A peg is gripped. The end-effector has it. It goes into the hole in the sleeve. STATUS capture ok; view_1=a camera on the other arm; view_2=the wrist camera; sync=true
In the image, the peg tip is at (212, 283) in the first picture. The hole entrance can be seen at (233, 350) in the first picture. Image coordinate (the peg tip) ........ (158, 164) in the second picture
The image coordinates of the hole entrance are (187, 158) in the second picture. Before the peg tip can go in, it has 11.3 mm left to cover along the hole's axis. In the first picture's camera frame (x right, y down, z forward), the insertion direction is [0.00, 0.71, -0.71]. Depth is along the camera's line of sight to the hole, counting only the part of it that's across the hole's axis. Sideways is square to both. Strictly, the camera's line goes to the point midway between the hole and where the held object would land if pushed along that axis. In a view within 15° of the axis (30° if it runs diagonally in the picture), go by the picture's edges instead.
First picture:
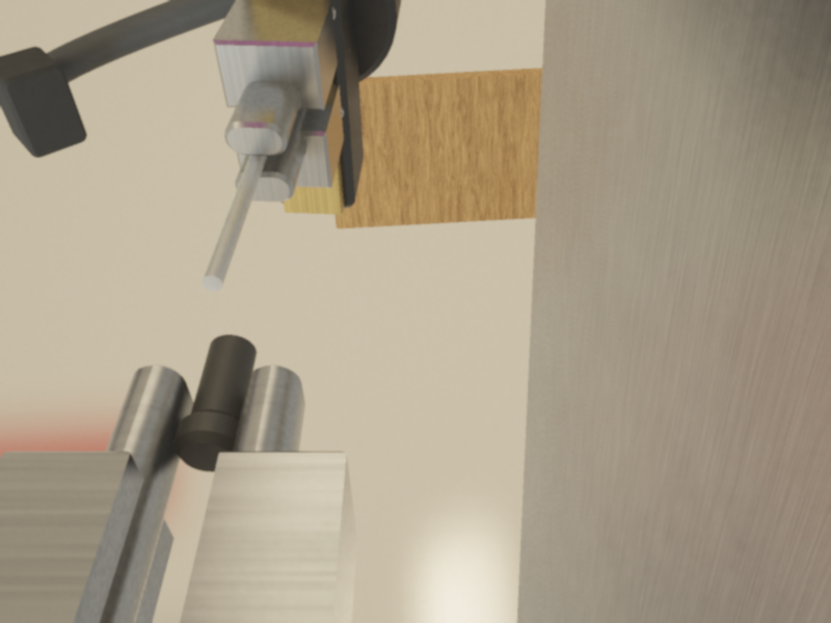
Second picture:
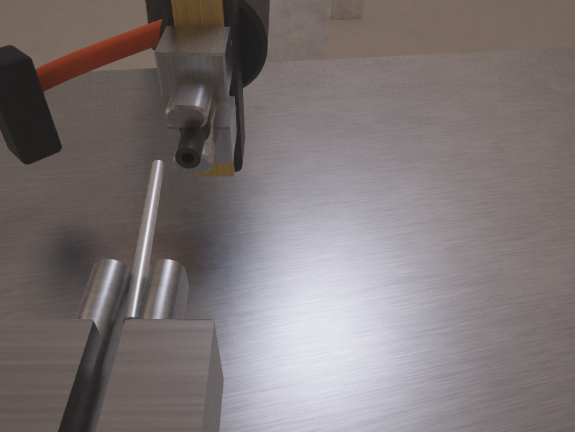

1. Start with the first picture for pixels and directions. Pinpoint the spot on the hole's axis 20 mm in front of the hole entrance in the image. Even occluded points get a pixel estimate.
(249, 284)
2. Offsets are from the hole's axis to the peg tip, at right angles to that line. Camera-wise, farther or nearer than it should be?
Nearer
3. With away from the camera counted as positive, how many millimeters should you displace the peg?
6 mm
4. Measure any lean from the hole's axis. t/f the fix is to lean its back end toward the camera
true
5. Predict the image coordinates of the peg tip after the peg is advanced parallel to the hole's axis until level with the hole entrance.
(200, 322)
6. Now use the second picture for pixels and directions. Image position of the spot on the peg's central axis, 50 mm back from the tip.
(140, 267)
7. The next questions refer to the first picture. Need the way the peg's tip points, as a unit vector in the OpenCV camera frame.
[0.00, 0.64, -0.77]
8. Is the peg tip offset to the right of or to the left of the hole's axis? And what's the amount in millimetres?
left, 8 mm
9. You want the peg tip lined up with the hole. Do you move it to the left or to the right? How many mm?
right, 8 mm
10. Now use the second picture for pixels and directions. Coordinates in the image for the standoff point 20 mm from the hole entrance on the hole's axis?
(179, 190)
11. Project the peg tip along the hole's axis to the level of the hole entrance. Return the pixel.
(163, 147)
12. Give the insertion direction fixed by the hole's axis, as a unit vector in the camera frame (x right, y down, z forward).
[-0.01, -0.66, 0.75]
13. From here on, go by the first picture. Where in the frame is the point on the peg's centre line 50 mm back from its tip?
(254, 167)
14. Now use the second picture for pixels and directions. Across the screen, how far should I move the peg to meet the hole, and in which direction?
10 mm to the right
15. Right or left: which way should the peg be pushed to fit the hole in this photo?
It should be pushed to the right.
